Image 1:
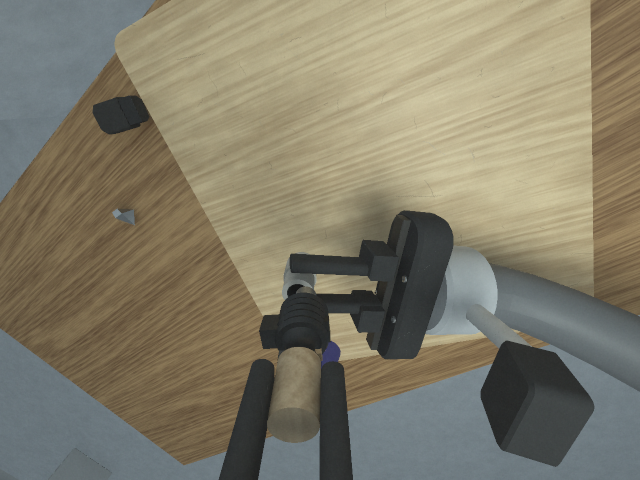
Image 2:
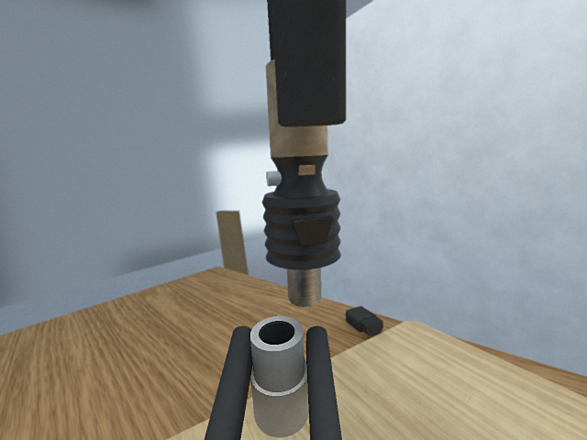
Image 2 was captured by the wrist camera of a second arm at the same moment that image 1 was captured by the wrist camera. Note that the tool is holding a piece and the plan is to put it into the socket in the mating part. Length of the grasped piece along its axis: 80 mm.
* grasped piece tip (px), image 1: (306, 294)
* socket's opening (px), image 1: (297, 293)
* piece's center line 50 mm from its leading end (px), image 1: (299, 359)
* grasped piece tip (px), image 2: (304, 298)
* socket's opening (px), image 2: (276, 331)
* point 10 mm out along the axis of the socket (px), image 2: (275, 310)
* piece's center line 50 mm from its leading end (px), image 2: (299, 163)
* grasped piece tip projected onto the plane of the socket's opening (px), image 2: (306, 339)
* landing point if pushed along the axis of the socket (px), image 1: (307, 279)
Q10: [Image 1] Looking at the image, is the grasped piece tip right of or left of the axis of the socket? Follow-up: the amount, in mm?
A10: right, 5.4 mm
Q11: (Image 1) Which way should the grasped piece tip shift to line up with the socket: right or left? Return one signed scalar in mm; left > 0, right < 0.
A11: +5.4
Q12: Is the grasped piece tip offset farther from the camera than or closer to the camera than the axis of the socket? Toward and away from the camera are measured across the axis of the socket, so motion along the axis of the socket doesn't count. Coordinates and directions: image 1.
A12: closer
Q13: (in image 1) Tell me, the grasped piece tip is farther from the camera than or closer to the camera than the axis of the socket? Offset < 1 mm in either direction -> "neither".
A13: closer
